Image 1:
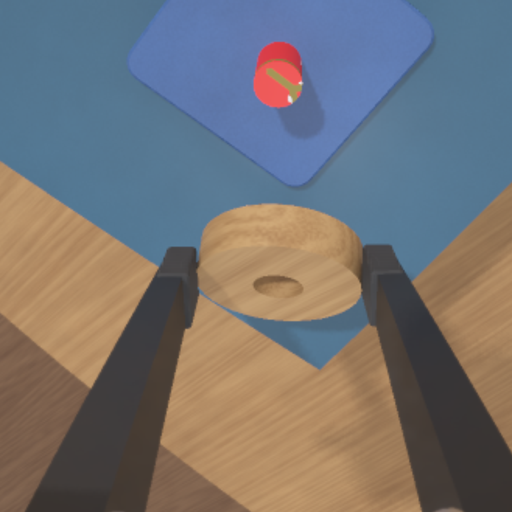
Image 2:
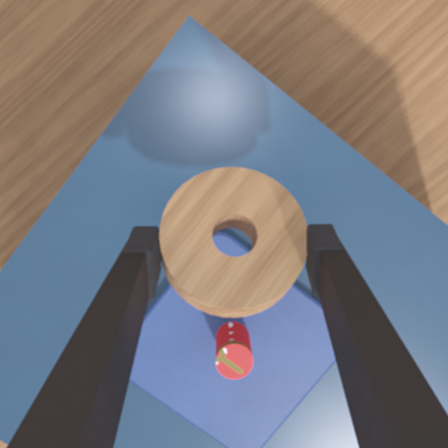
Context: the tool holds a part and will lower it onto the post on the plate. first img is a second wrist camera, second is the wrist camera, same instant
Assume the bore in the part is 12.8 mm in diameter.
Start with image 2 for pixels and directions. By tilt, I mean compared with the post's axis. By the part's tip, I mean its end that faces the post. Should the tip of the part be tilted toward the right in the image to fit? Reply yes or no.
yes
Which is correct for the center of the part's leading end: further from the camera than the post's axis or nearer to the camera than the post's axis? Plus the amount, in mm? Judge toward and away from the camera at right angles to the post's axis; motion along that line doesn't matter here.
40.6 mm nearer
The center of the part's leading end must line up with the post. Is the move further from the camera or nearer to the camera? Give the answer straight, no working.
further
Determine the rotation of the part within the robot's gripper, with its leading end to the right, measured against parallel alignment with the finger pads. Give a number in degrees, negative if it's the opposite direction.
-6
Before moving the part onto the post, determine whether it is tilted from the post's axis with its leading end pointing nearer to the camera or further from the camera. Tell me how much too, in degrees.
31° further
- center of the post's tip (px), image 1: [277, 84]
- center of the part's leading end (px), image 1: [282, 247]
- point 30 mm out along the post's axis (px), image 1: [274, 124]
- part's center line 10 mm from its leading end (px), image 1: [278, 281]
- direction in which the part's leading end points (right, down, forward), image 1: [0.09, -0.87, 0.49]
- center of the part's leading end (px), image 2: [230, 248]
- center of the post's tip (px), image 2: [234, 361]
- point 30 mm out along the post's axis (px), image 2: [237, 404]
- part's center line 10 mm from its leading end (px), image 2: [234, 236]
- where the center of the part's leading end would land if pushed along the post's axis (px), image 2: [230, 240]
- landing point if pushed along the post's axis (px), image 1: [282, 227]
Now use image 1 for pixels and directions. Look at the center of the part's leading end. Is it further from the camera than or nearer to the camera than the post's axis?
further
